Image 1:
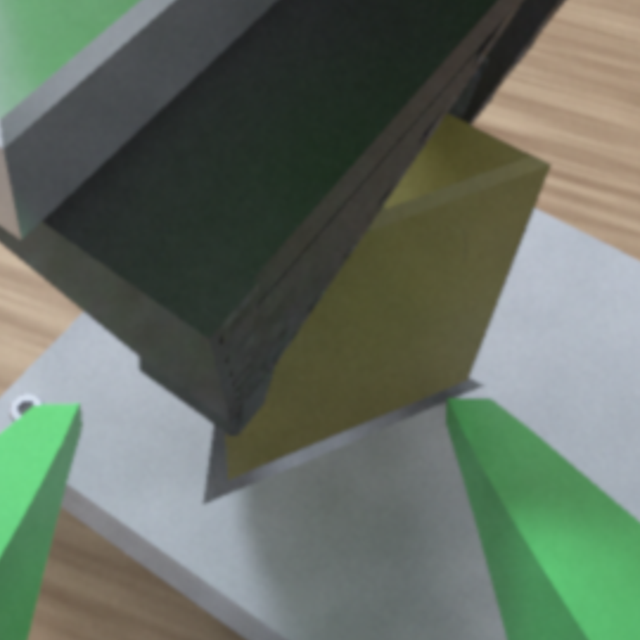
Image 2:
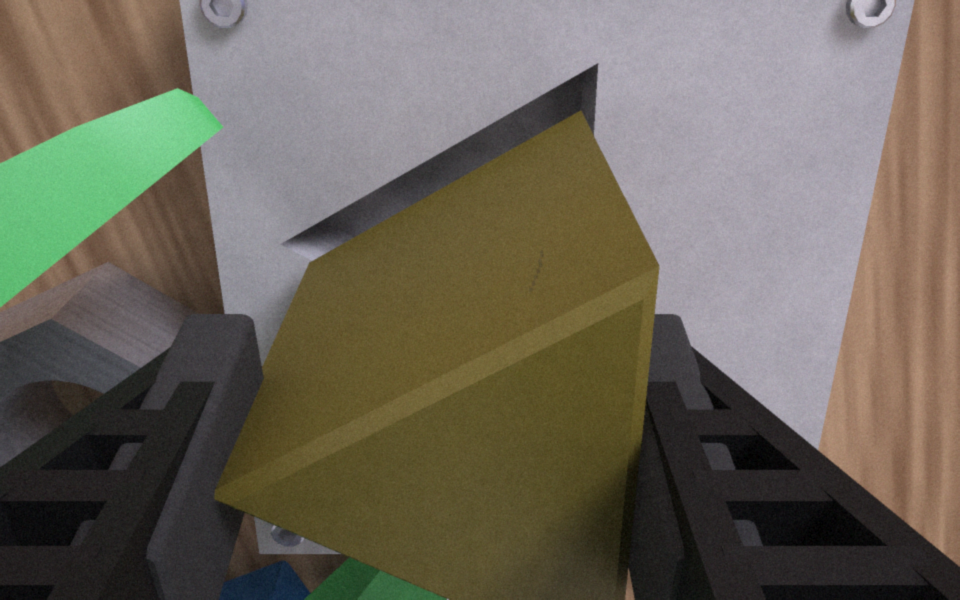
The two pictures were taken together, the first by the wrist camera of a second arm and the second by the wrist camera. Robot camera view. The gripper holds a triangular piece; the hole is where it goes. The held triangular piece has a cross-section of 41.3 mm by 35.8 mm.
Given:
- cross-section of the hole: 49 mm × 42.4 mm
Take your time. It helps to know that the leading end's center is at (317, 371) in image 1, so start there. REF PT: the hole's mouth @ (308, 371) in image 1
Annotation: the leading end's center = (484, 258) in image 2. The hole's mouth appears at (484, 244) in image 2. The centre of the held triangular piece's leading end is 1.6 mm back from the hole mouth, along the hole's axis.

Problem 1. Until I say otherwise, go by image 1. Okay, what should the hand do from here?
It's lined up and straight, so guide it straight in.
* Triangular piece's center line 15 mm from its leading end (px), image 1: (322, 319)
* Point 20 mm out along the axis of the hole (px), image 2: (486, 308)
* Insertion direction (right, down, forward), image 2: [0.00, -0.43, 0.90]
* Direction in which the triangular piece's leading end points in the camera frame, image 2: [0.00, -0.43, 0.90]
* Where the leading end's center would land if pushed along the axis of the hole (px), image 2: (484, 254)
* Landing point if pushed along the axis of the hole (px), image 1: (316, 376)
